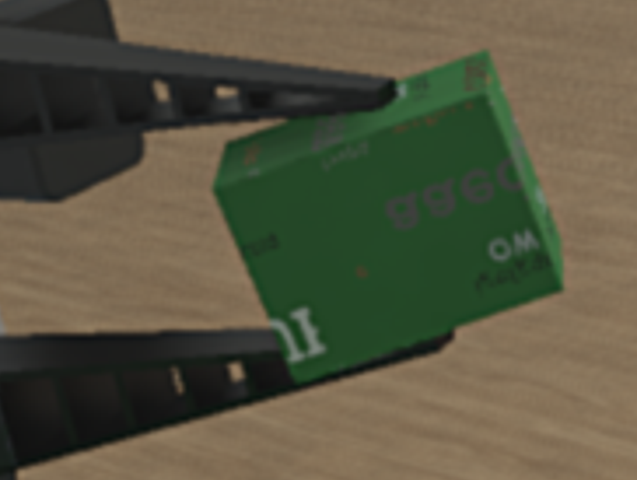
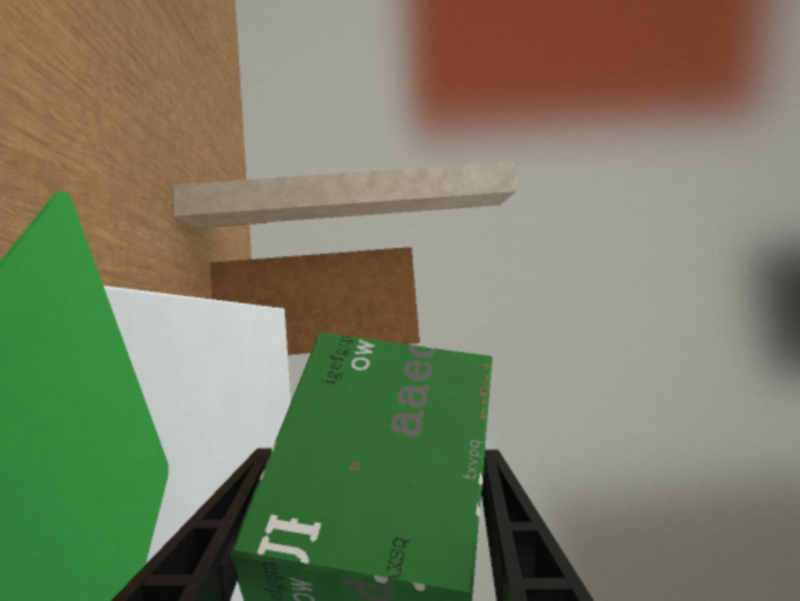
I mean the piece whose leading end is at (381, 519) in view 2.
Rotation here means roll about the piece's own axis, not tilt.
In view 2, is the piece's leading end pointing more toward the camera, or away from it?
Away
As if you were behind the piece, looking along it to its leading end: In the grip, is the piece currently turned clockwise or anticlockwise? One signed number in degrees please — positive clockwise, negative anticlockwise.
8.3
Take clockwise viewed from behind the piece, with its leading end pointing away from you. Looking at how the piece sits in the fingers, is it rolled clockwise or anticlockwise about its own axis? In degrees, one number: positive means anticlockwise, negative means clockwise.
-8.3
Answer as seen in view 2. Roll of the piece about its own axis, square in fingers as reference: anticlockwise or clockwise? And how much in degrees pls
8.3° clockwise
